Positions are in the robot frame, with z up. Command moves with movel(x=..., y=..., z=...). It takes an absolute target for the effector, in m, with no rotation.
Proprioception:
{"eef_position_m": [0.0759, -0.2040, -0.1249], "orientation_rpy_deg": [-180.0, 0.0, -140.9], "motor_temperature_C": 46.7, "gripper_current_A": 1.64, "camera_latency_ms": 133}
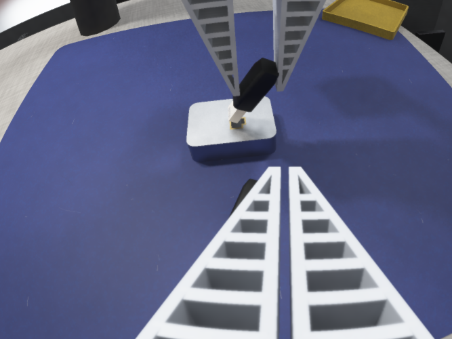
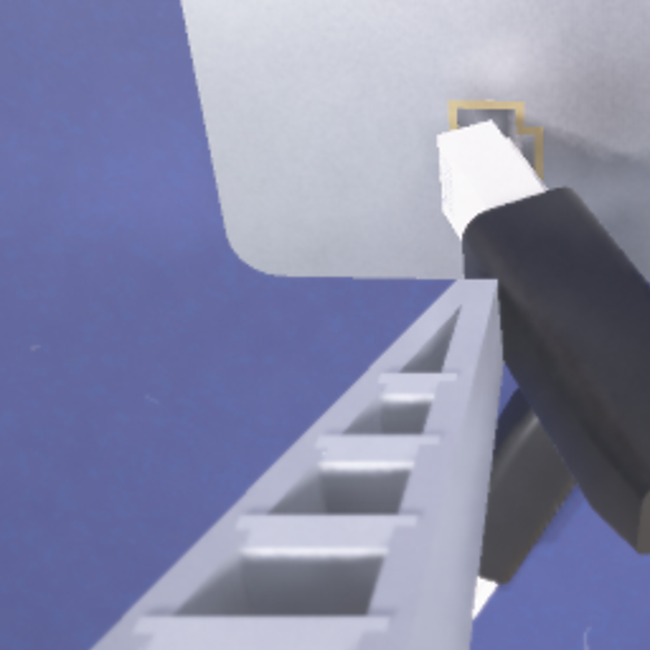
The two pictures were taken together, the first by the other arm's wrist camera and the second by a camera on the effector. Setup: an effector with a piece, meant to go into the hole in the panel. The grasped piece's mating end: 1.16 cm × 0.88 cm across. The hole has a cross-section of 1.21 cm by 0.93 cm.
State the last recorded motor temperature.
46.7 C
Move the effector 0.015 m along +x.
movel(x=0.0909, y=-0.2040, z=-0.1249)
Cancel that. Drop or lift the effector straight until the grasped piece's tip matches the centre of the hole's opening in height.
movel(x=0.0759, y=-0.2040, z=-0.1302)
